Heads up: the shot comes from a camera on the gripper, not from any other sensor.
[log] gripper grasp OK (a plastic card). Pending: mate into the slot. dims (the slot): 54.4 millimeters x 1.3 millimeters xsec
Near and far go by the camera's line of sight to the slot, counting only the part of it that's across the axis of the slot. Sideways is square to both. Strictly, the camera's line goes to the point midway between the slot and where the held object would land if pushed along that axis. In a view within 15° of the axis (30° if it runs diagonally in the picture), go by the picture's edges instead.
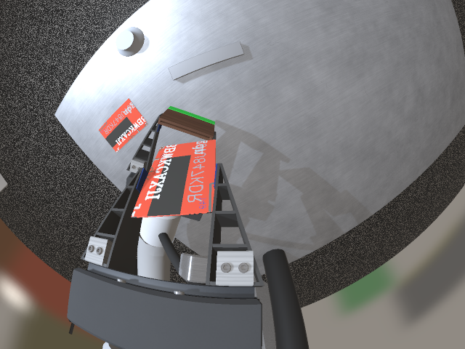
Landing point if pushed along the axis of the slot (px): (190, 134)
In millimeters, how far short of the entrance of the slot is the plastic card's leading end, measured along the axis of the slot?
Can't tell exactly at this size: about 5 to 26 mm. A closer look would settle it.
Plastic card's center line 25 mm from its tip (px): (183, 157)
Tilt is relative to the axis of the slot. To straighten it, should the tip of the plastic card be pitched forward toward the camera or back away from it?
The tip should be pitched back away from the camera.
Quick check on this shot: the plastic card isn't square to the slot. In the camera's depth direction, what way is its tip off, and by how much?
Toward the camera, 2°
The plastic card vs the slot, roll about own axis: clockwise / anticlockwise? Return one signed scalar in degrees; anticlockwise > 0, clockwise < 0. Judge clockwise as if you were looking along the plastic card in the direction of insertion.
29
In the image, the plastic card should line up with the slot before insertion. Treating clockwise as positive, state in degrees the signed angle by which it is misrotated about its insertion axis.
-29°
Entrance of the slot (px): (185, 129)
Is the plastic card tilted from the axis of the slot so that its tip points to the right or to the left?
Left
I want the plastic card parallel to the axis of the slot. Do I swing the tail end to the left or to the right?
Left
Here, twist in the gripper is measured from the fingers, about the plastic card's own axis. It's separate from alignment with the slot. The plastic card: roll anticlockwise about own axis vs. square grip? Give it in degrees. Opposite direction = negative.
-1
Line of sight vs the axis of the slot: 24°
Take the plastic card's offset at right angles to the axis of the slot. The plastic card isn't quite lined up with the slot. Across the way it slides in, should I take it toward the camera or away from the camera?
toward
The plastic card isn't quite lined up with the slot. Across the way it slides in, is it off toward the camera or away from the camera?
away
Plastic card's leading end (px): (187, 143)
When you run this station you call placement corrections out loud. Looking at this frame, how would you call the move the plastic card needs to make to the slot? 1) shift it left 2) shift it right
1
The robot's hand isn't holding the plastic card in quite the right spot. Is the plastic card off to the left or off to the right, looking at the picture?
It's off to the right.
